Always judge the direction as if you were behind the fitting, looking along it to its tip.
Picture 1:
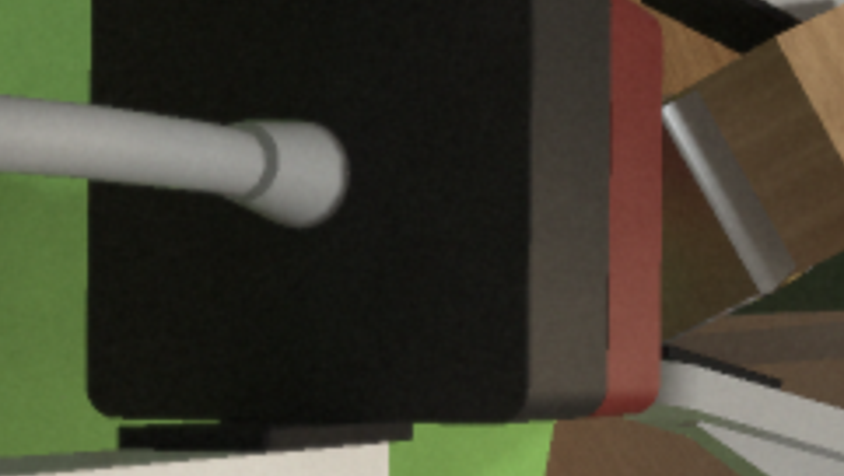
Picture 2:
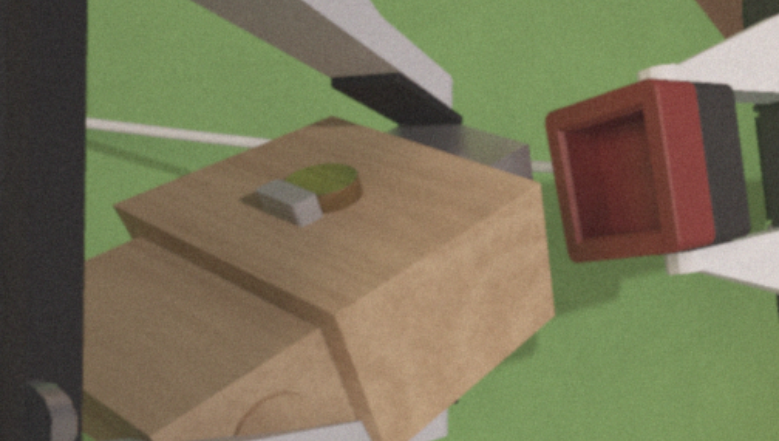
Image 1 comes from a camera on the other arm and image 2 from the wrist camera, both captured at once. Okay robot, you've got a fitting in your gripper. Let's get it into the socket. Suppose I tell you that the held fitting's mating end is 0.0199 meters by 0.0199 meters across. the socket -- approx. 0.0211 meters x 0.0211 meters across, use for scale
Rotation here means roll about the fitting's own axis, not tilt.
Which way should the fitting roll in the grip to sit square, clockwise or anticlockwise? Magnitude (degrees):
Anticlockwise, 24°
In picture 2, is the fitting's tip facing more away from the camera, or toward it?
Away
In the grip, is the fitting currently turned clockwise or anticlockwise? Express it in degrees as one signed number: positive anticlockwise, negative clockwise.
-24
